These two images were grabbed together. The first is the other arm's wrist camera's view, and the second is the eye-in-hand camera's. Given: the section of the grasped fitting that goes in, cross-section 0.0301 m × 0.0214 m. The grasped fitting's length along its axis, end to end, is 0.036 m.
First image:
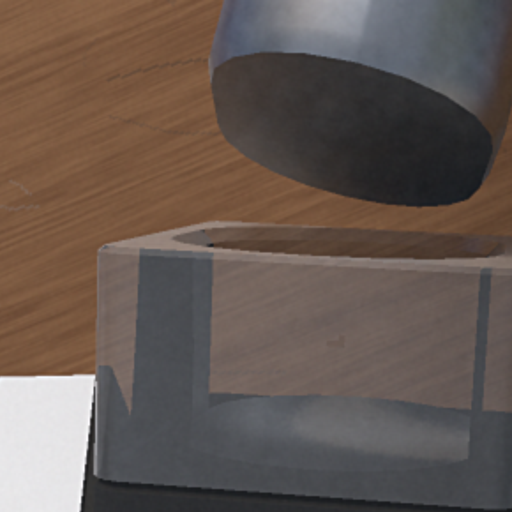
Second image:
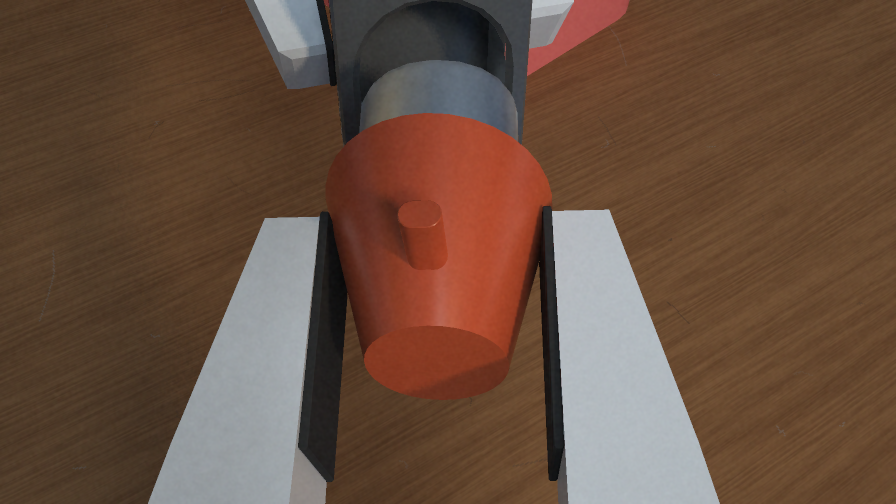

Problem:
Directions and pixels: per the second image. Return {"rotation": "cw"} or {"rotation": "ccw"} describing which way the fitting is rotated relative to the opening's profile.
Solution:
{"rotation": "ccw"}
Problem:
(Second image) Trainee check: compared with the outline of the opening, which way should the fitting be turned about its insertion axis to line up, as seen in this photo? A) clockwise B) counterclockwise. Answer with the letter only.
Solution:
A
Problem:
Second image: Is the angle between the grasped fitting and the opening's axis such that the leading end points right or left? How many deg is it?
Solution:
13 degrees right
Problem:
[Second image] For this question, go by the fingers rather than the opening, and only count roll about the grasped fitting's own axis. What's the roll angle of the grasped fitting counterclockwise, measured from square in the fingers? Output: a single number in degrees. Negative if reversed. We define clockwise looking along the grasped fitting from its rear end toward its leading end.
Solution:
0
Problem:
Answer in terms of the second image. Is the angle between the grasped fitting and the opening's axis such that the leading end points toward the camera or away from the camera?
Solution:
Toward
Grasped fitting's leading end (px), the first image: (349, 138)
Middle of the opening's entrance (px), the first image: (344, 240)
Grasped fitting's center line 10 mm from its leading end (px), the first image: (381, 11)
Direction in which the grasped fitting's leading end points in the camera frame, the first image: [-0.24, 0.96, -0.13]
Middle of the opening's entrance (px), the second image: (434, 100)
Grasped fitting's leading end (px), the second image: (441, 127)
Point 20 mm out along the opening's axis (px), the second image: (455, 180)
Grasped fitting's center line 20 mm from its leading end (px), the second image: (439, 250)
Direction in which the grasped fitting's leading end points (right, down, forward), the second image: [0.01, -0.88, 0.47]
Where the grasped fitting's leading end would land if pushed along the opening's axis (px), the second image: (434, 99)
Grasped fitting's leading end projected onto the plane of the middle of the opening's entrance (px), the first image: (344, 241)
